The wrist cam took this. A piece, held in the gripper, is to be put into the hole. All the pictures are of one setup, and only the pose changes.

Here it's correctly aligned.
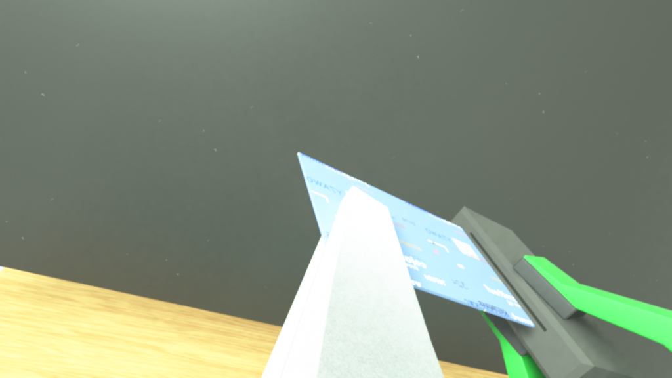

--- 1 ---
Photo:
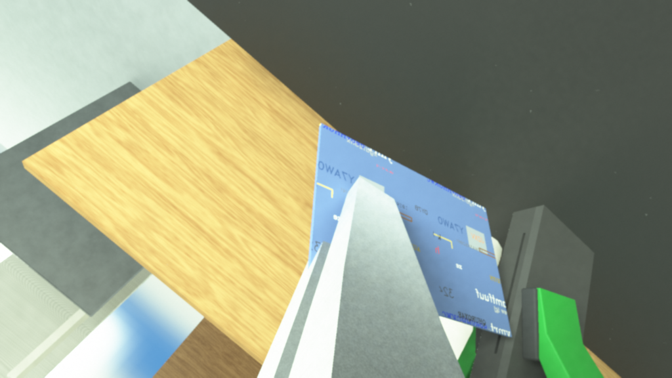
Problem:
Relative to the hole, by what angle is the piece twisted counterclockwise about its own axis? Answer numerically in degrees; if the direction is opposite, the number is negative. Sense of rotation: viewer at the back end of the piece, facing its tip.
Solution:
14

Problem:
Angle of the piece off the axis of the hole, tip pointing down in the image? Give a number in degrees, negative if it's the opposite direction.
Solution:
-12

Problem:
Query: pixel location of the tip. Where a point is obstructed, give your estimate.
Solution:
[496, 267]

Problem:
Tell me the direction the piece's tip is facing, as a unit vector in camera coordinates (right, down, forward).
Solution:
[0.81, 0.36, 0.46]

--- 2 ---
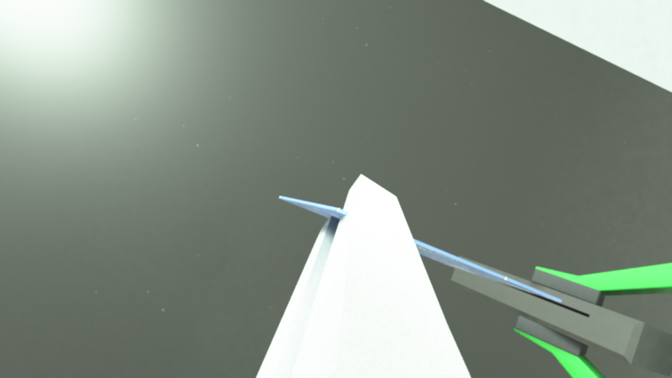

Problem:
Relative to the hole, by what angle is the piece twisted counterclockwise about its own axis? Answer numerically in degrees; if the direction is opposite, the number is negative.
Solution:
3

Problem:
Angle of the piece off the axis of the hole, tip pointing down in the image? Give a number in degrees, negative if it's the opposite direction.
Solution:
0

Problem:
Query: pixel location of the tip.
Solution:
[498, 280]

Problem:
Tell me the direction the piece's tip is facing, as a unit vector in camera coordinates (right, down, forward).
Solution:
[0.85, 0.37, 0.38]

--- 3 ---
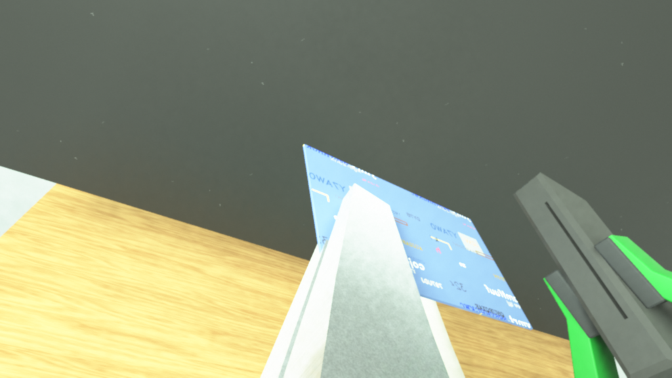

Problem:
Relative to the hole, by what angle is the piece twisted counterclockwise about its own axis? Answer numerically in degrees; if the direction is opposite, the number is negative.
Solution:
4

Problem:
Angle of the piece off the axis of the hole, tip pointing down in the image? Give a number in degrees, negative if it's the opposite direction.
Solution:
-1

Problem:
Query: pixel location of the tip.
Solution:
[497, 267]

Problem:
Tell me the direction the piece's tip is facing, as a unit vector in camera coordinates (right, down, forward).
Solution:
[0.83, 0.34, 0.45]

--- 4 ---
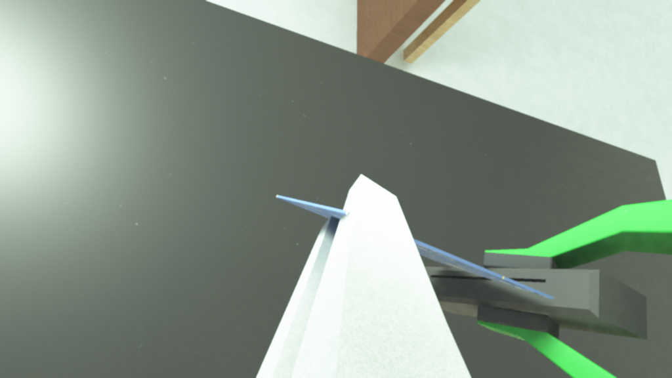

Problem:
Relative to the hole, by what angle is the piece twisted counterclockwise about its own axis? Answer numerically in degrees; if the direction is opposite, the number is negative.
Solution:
-14

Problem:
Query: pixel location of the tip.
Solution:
[490, 278]

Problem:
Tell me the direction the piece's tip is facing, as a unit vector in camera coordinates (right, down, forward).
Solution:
[0.82, 0.36, 0.44]

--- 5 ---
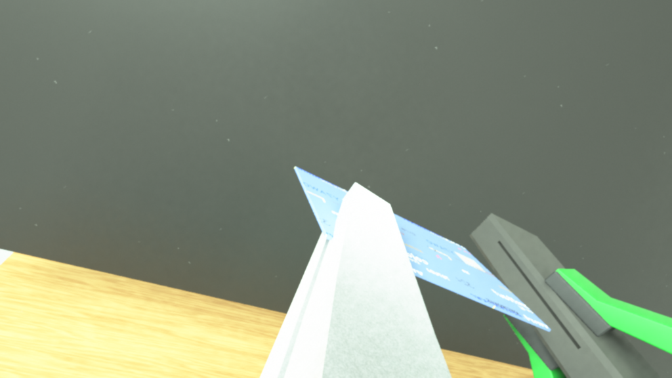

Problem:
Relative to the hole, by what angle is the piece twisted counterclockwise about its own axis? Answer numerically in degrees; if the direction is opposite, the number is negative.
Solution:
13

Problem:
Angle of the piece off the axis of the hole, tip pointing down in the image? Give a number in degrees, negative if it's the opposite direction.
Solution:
2

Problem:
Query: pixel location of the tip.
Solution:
[500, 283]

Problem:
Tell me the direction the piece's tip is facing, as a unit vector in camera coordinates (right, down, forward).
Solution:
[0.84, 0.40, 0.37]

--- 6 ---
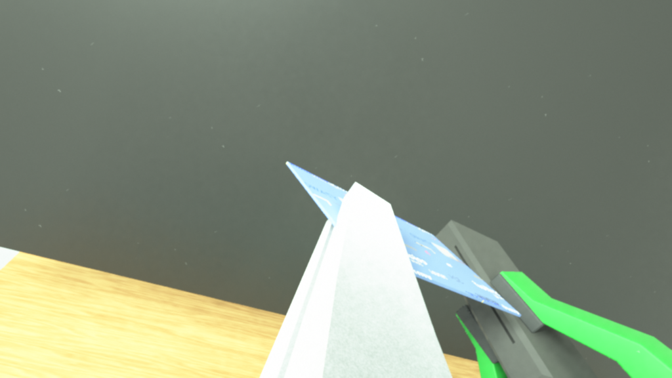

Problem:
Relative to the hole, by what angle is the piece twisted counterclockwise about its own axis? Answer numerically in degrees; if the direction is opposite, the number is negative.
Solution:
13

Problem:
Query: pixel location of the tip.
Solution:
[471, 270]

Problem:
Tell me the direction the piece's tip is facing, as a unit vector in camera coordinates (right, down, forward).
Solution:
[0.73, 0.37, 0.58]

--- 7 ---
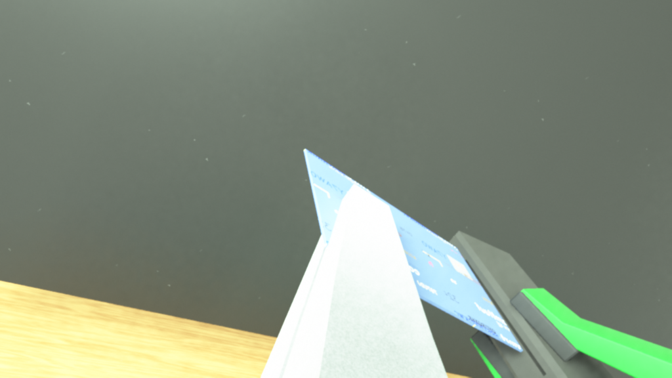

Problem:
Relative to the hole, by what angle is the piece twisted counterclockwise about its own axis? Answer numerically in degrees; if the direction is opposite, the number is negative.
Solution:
0

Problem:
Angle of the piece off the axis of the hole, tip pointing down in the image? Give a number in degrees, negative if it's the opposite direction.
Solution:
8

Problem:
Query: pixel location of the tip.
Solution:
[484, 292]

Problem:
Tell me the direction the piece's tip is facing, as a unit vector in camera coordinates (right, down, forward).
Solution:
[0.76, 0.48, 0.44]
